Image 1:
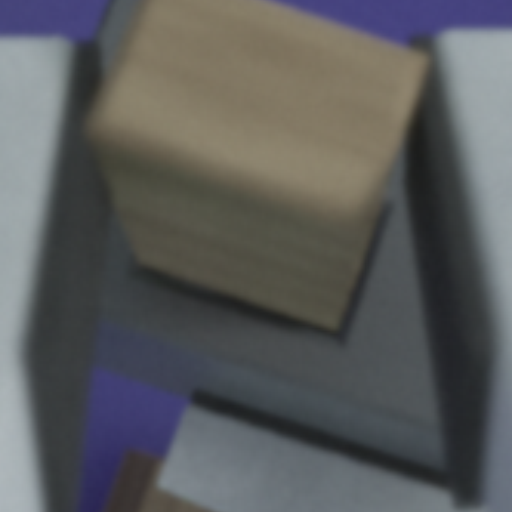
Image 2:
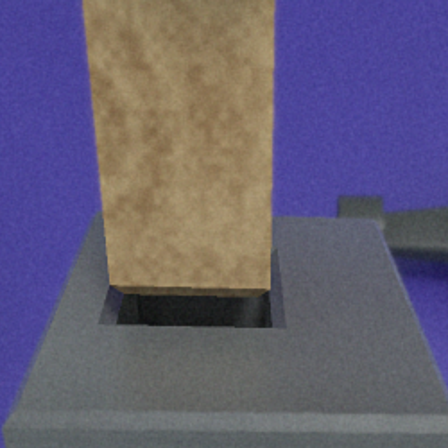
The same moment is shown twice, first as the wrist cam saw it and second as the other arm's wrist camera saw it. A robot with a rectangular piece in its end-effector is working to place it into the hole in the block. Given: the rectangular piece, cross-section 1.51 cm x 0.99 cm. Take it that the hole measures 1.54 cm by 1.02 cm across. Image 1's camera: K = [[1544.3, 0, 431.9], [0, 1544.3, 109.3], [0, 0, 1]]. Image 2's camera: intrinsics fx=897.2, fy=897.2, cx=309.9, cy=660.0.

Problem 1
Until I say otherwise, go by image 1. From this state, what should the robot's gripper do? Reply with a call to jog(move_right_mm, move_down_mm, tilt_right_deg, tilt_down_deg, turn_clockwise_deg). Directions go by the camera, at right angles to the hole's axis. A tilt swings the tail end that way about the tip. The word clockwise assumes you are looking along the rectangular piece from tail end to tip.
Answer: jog(0.0, -0.1, 0, 0, 0)
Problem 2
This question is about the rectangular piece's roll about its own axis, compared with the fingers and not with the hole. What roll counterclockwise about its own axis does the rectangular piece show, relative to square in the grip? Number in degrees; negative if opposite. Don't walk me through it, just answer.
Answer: -21.2
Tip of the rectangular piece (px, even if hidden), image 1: (261, 235)
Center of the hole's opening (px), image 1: (261, 238)
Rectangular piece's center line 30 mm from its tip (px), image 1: (259, 129)
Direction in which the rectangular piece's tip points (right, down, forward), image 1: [-0.10, 0.27, 0.96]
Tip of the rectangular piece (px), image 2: (195, 261)
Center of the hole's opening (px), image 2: (197, 281)
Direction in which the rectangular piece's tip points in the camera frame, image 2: [-0.04, 0.76, 0.65]
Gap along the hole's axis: 0.13 cm
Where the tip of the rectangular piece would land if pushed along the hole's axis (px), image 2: (195, 281)
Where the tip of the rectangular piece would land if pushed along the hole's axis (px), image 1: (261, 239)
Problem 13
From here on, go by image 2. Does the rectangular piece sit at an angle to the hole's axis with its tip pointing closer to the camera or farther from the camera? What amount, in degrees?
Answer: Closer, 0.1°
